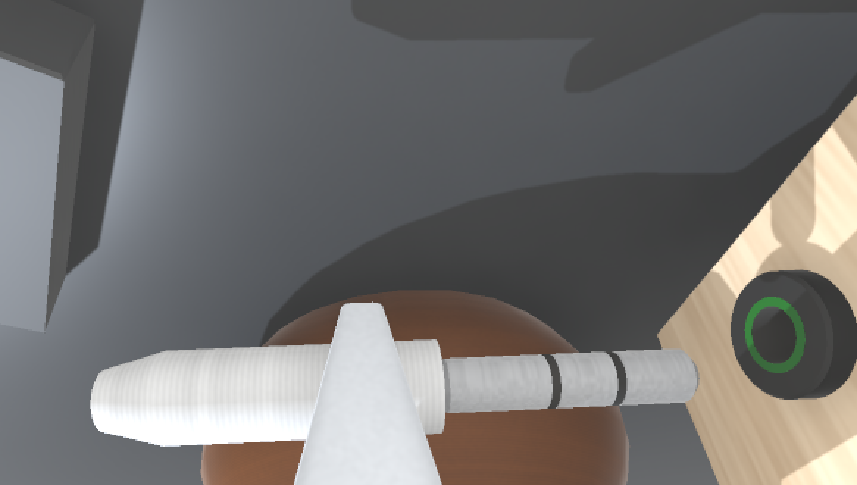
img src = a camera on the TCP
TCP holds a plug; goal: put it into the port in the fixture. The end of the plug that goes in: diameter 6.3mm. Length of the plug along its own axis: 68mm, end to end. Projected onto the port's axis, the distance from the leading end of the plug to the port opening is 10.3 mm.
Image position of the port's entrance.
(773, 334)
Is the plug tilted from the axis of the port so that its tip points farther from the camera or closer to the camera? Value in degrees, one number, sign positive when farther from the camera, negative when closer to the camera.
1
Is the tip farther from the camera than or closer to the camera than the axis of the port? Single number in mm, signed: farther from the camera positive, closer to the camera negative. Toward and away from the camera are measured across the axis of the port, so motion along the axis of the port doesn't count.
0.9
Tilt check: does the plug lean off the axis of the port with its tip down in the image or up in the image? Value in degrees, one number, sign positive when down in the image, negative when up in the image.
0
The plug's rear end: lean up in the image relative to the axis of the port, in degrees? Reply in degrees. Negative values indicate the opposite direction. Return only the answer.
0
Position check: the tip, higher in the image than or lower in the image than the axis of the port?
lower
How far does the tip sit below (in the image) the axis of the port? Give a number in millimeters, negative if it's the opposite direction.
4.4
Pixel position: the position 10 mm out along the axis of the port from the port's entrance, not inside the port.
(690, 337)
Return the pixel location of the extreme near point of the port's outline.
(796, 332)
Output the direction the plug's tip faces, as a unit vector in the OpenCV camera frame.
[1.00, -0.04, 0.03]
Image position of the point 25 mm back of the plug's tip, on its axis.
(479, 384)
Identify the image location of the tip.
(687, 375)
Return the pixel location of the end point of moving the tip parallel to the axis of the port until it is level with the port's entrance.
(772, 371)
